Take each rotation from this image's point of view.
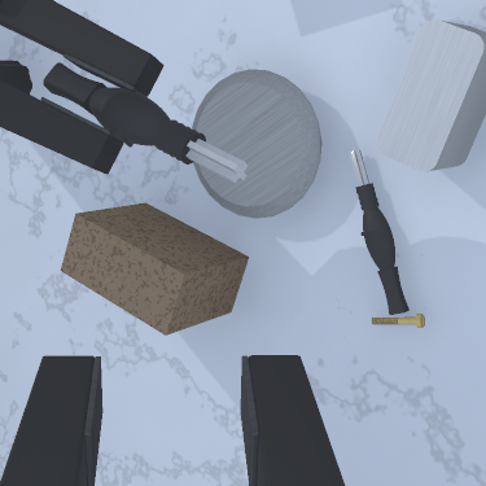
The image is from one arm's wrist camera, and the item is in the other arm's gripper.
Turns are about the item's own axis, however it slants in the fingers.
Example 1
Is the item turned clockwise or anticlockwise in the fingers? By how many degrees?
Clockwise, 12°
